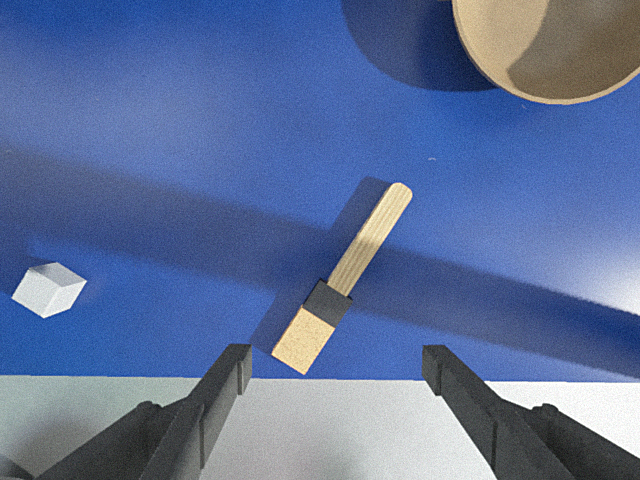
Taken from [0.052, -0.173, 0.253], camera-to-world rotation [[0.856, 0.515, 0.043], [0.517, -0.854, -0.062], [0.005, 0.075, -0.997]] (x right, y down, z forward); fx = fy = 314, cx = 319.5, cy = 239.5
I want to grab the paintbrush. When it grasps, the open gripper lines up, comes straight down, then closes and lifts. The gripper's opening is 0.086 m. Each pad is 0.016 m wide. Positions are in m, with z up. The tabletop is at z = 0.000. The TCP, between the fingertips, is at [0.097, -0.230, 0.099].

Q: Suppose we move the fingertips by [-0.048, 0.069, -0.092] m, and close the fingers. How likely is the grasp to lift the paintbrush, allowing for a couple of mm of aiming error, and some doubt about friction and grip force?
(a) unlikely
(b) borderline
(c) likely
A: a
